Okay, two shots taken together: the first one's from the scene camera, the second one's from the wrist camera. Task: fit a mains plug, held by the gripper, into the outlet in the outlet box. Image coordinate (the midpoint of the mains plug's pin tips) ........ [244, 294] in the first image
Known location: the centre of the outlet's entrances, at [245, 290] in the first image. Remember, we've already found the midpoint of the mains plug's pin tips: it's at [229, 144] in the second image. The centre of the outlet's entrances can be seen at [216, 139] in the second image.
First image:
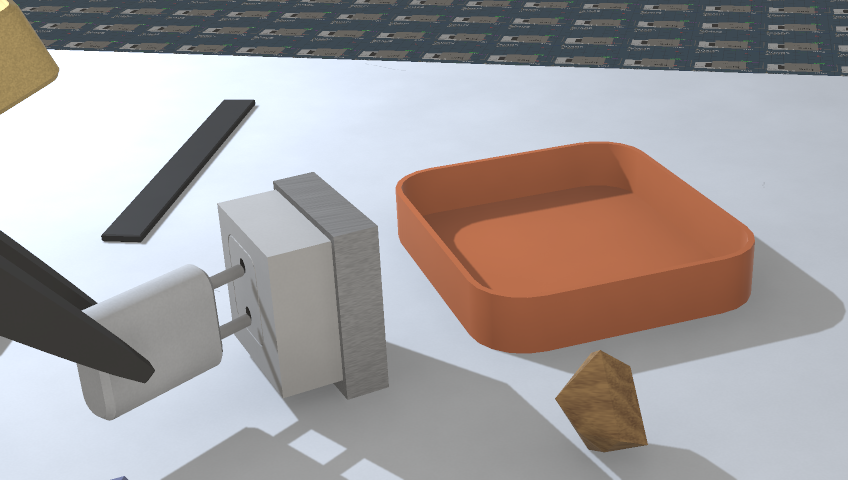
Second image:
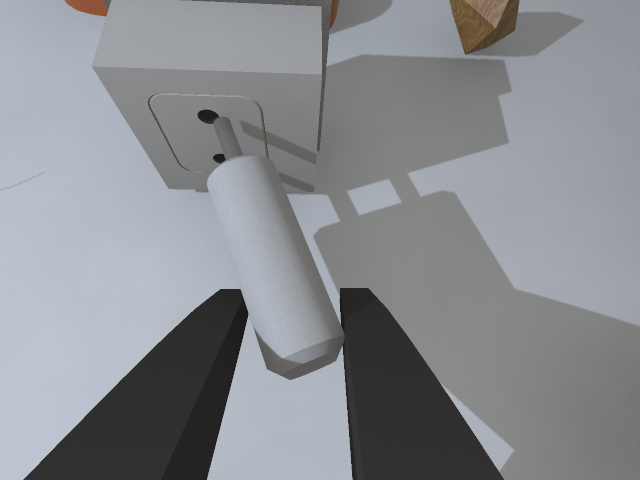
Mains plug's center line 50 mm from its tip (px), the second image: [290, 308]
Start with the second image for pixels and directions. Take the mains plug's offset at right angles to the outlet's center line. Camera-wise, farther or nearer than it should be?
Nearer
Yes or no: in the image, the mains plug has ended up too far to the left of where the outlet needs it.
No
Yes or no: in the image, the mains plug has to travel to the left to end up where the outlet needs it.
Yes
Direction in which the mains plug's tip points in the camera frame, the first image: [0.66, -0.34, 0.67]
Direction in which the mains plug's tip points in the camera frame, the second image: [-0.37, -0.86, 0.35]
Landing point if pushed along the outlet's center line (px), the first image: [249, 293]
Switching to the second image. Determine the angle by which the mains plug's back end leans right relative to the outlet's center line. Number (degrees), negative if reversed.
20.5
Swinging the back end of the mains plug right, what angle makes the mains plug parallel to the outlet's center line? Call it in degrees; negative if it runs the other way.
-20.5
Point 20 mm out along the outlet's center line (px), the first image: [190, 304]
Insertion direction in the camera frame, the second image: [0.00, -0.92, 0.38]
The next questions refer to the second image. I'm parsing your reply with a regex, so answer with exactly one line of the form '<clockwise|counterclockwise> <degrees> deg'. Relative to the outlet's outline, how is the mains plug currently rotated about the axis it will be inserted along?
counterclockwise 3.2 deg
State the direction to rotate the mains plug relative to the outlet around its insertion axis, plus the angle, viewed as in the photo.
clockwise, 3.2°
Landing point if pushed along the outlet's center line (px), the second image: [229, 139]
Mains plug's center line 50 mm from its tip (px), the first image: [125, 352]
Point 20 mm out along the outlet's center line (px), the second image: [208, 202]
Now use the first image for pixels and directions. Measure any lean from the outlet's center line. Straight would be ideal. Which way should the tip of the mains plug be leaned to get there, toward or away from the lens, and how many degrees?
Toward the lens, 19.5°
